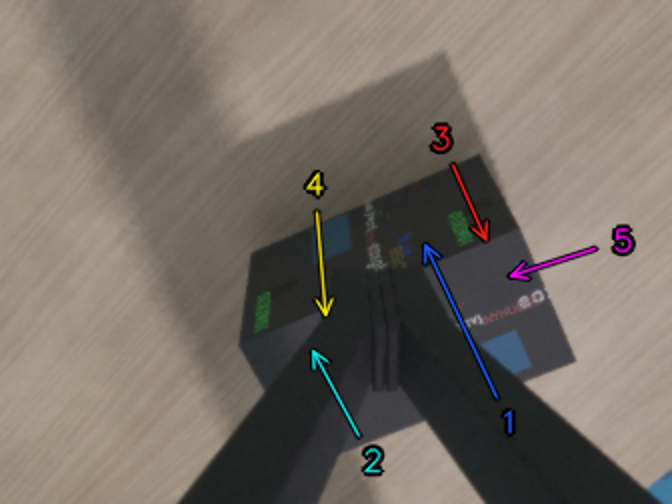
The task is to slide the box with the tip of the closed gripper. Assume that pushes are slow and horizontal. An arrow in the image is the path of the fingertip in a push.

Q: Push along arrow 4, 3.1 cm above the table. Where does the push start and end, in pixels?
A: From (317, 211) to (325, 315)

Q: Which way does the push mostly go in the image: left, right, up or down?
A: down

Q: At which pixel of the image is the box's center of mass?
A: (398, 301)

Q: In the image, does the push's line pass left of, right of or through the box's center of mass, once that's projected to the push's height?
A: Left of it

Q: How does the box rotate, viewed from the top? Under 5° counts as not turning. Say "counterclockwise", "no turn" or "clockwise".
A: counterclockwise
